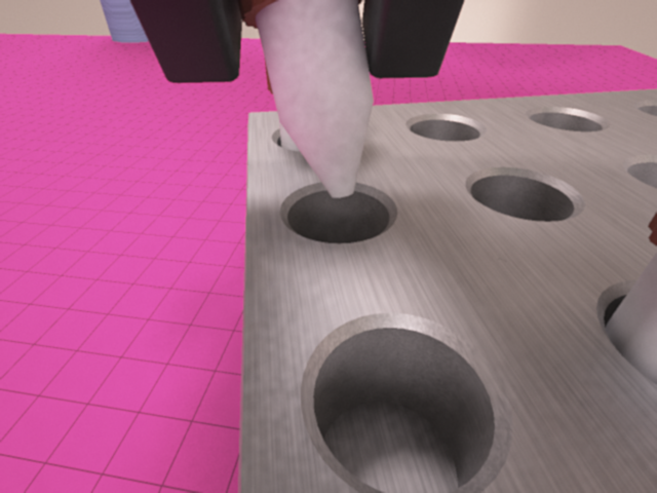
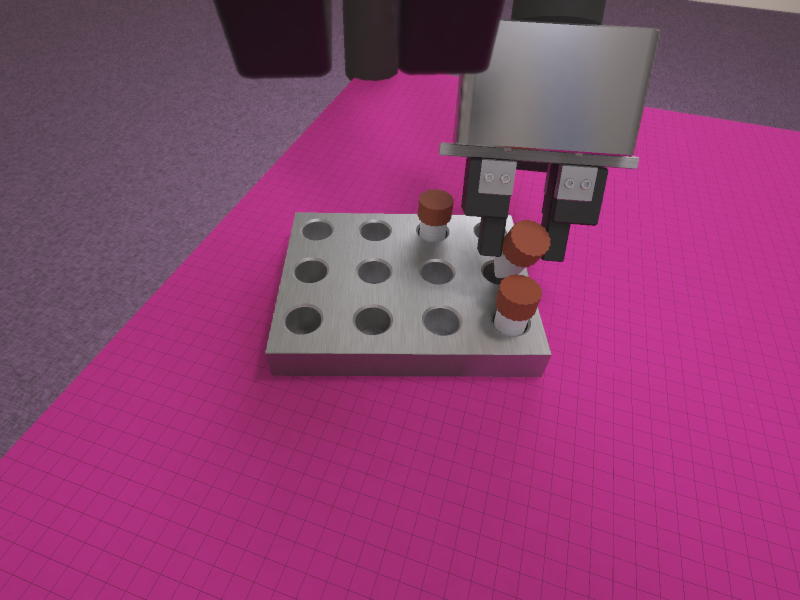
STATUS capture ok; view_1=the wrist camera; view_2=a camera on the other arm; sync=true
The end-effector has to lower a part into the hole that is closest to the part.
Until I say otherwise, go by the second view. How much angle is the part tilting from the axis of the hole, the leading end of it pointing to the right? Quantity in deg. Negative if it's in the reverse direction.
-14
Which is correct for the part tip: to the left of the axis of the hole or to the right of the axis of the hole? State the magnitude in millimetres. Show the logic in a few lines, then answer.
Leading end at (498, 274), hole at (499, 272)
Gap along the axis ≈ 0.9 mm
Pushed straight in, it lands at (498, 275)
Its miss has a component of 0.4 px to the left
Scale that way ≈ 1.68 px/mm
Offset = 0.4 / 1.68 = 0.2 mm
Answer: left, 0.2 mm
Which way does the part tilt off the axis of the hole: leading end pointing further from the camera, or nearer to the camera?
further
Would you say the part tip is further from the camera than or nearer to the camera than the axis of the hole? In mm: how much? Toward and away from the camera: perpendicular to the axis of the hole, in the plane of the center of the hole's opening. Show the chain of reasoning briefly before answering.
The second view: leading end at (498, 274), hole at (499, 272)
The first view: leading end at (342, 194), hole at (338, 208)
Let g be the gap along the axis, d the offset away from the second view's camera, and s the offset to the right in the second view
s ≈ -0.2 mm
In the second view it looks -1.8 mm out along the axis: 0.73 g + 0.68 d = -1.8
In the first view it looks 2.7 mm out along the axis: 0.85 g - 0.52 d + 0.08 s = 2.7
Solving: g = 1.0 mm, d = -3.7 mm
Answer: nearer, 3.7 mm
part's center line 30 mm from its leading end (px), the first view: (309, 23)
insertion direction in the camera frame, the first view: [0.01, 0.79, 0.61]
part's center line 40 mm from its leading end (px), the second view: (526, 242)
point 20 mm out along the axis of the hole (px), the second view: (506, 247)
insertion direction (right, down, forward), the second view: [-0.03, 0.68, 0.73]
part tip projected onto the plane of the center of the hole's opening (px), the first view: (342, 198)
